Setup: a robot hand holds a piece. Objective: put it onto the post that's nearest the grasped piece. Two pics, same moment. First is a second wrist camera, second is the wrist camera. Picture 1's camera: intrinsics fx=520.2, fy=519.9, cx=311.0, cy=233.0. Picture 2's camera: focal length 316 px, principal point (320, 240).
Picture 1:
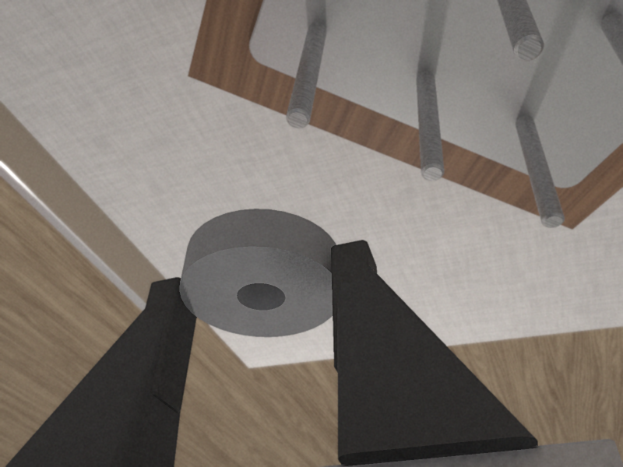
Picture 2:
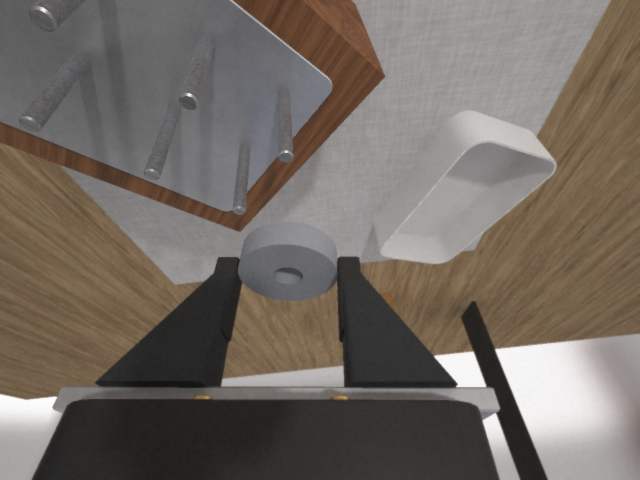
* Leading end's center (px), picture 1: (264, 259)
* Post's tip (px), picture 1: (297, 120)
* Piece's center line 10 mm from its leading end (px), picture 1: (261, 294)
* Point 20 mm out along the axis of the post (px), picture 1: (288, 160)
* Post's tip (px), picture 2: (285, 157)
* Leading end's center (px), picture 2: (290, 253)
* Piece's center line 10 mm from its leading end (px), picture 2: (288, 274)
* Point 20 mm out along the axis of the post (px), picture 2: (286, 185)
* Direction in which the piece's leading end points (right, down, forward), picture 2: [0.01, -0.76, 0.65]
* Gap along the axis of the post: 57.9 mm
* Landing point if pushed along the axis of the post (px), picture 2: (287, 157)
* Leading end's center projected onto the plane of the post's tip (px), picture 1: (295, 120)
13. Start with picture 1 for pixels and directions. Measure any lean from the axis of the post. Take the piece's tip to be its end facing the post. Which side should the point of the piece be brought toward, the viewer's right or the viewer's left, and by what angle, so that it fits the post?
The viewer's right, 6°
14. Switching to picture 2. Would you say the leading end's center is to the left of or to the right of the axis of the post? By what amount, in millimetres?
Right, 0.7 mm
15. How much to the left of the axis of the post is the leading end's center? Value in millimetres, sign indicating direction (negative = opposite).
-0.7
